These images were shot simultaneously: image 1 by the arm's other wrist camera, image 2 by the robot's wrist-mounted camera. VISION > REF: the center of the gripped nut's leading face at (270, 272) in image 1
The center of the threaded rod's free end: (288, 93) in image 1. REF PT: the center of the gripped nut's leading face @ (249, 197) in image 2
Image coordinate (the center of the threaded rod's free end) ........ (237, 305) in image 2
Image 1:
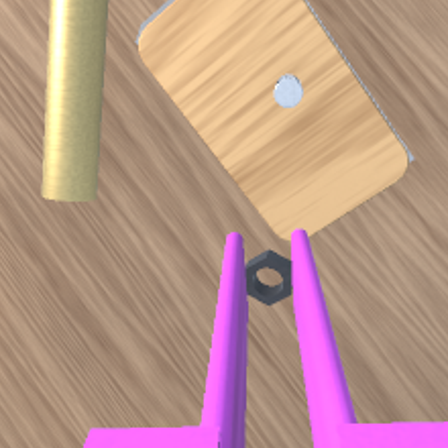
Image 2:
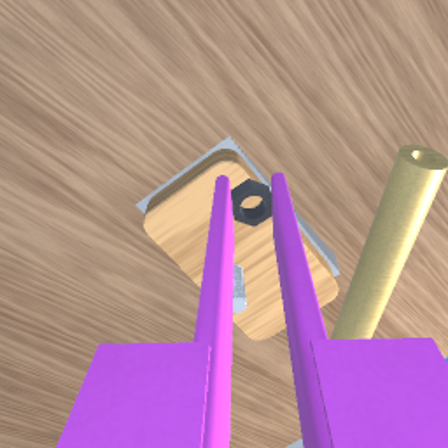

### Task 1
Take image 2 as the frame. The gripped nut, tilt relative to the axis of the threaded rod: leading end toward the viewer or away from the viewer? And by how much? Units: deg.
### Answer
Toward, 2 deg
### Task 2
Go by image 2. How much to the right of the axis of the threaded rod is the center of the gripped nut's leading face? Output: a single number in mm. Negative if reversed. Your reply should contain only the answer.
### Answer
7.0
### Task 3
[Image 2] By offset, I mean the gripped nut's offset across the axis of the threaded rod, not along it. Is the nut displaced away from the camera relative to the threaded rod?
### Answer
No
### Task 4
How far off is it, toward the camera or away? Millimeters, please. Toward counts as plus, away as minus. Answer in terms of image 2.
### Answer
+37.3 mm
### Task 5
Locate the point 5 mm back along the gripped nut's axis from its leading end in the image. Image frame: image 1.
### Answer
(267, 282)
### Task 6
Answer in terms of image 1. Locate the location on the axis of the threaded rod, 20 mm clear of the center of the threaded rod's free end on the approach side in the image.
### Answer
(288, 105)
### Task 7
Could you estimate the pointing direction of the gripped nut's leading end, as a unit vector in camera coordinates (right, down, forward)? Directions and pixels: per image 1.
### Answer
[0.22, -0.28, 0.94]
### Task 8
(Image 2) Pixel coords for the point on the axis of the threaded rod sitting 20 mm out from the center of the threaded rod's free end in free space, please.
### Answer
(242, 362)
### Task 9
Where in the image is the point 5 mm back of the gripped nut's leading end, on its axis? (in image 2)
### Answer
(253, 207)
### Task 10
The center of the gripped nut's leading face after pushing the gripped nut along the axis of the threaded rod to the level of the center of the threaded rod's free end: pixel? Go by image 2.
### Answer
(248, 189)
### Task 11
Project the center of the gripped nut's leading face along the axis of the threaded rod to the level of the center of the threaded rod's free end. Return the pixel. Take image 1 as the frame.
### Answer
(271, 263)
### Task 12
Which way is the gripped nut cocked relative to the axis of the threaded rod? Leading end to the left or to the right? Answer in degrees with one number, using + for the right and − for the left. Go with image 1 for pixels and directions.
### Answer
5
